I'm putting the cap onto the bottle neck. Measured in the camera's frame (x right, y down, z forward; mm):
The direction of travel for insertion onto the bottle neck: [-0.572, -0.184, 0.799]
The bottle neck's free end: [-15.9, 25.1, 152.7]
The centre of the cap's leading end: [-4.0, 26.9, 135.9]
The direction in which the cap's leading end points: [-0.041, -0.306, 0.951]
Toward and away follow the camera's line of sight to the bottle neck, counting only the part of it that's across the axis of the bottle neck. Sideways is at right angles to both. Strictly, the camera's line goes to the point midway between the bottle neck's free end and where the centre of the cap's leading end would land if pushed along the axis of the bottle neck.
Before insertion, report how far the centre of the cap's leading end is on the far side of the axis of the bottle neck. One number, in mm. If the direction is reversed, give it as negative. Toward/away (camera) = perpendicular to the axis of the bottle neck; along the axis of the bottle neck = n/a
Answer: -1
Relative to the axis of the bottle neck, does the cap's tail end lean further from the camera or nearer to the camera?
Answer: Nearer
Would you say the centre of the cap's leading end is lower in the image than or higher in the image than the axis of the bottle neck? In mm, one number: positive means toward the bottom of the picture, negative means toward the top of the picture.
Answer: -2
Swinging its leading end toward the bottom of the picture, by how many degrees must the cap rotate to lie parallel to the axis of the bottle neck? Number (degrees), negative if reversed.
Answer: 24
